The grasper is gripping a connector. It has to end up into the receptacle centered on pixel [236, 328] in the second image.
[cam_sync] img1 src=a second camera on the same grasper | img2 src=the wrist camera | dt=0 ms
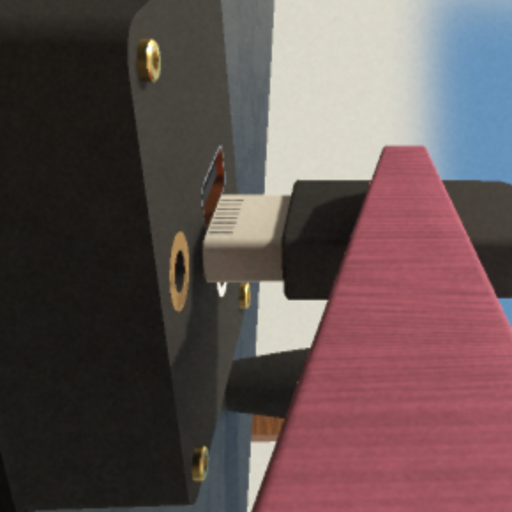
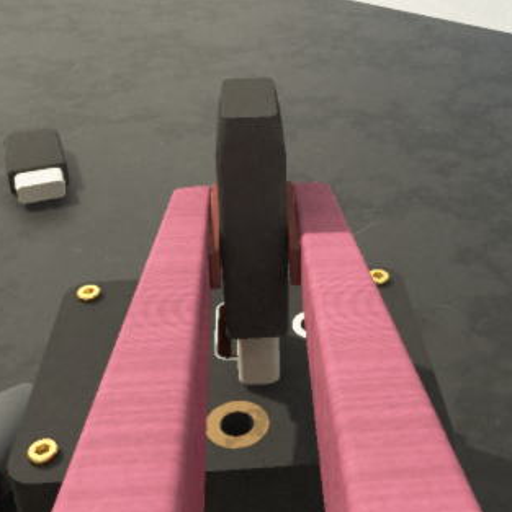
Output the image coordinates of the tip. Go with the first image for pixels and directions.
(213, 236)
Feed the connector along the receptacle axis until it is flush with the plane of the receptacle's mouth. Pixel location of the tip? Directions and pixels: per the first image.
(205, 236)
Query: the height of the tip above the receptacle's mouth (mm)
1 mm
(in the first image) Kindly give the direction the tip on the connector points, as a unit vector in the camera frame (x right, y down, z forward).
[-1.00, -0.01, -0.09]
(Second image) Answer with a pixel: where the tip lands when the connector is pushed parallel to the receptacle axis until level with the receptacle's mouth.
(258, 358)
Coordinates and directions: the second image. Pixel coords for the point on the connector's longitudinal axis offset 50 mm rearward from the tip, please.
(248, 103)
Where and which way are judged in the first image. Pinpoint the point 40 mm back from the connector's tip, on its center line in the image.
(471, 236)
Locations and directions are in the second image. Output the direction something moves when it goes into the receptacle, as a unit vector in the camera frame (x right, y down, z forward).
[0.01, 0.90, 0.44]
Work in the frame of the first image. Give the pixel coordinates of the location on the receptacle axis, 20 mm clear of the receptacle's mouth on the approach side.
(338, 186)
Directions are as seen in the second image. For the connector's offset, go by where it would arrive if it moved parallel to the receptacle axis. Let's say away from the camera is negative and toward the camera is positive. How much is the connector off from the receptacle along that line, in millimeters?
+9 mm
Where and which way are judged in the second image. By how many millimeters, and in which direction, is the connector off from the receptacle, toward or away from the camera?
9 mm toward the camera
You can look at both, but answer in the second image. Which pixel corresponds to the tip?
(258, 353)
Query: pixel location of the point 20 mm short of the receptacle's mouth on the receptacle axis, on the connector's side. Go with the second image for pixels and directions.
(231, 242)
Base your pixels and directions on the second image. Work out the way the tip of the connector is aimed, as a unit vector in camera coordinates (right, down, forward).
[0.01, 0.90, 0.44]
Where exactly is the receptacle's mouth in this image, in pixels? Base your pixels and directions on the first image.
(213, 186)
